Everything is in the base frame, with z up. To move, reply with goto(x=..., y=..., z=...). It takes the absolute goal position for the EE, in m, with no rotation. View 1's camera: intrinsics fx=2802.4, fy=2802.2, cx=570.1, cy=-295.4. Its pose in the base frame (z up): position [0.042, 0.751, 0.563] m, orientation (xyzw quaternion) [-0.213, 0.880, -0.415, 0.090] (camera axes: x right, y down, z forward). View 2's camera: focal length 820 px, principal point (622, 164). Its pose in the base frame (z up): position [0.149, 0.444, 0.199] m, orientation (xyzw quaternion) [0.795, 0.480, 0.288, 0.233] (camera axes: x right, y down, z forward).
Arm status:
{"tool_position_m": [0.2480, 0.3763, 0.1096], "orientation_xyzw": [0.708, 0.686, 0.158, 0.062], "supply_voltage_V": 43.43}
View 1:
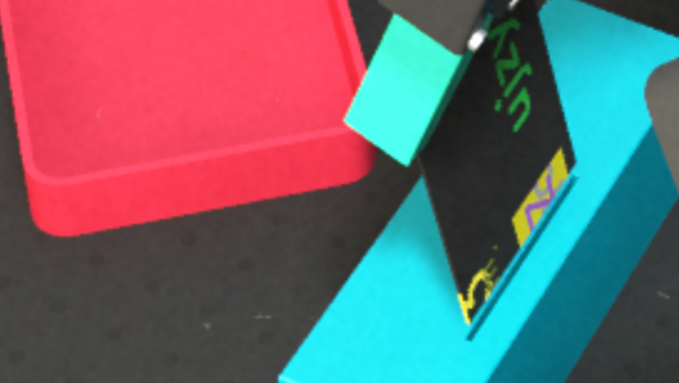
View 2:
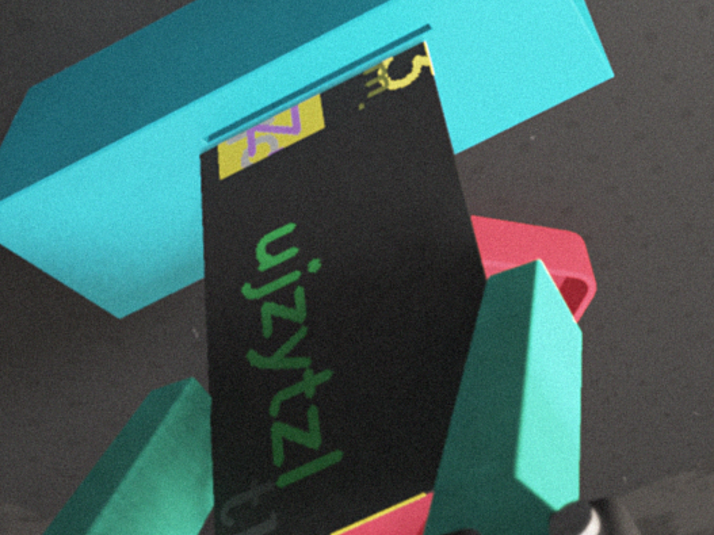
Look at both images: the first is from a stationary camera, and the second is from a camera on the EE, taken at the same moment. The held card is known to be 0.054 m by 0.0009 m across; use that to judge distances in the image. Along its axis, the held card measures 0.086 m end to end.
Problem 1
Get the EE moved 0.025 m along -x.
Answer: goto(x=0.2230, y=0.3763, z=0.1096)
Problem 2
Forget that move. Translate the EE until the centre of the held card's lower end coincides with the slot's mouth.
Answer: goto(x=0.2470, y=0.3780, z=0.1071)
